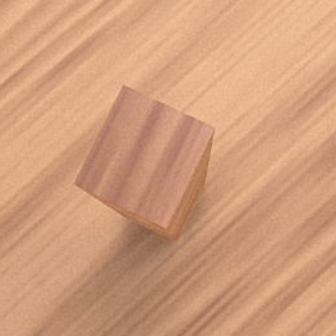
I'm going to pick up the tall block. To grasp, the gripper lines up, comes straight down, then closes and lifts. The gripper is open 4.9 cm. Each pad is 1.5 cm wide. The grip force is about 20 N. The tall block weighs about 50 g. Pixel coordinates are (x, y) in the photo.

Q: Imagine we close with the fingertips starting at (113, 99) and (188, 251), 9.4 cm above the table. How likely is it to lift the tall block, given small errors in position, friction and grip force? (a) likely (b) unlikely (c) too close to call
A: a
